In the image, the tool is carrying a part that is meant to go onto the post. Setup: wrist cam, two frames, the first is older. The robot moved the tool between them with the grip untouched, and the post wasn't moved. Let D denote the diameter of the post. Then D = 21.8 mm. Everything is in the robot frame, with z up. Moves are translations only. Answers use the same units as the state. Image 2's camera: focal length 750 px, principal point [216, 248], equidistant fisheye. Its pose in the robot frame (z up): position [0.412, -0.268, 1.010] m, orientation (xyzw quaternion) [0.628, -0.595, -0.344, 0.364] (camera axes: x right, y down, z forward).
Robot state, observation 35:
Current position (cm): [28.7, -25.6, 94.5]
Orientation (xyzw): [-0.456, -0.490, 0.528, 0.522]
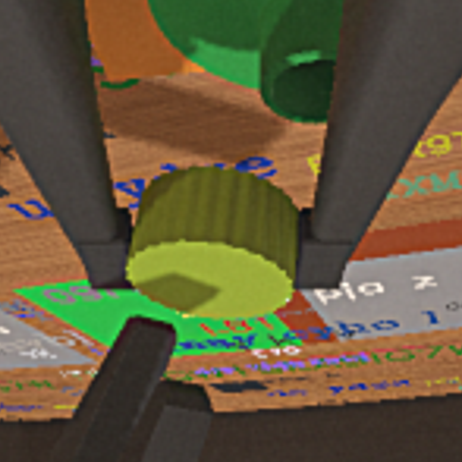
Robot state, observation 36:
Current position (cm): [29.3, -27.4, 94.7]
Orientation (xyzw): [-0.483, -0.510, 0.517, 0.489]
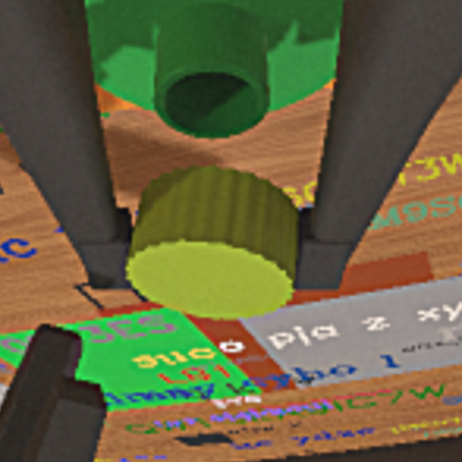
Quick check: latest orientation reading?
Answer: [-0.483, -0.510, 0.517, 0.489]
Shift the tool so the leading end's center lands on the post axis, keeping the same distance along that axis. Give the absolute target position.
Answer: [29.6, -27.2, 94.7]
